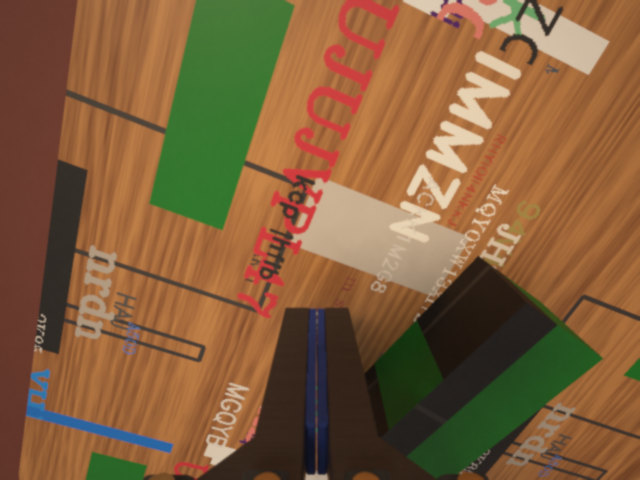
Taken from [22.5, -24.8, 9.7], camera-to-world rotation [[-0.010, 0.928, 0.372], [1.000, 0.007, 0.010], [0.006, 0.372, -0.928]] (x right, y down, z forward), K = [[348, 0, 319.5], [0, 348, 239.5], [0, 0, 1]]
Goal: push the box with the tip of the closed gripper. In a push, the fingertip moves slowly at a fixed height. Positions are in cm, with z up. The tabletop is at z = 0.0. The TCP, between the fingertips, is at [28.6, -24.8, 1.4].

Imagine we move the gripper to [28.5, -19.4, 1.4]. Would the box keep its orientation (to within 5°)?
No

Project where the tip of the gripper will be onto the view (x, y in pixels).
[504, 327]

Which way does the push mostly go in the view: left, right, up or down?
right

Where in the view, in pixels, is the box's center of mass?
[455, 375]

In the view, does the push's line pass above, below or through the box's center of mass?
Above it
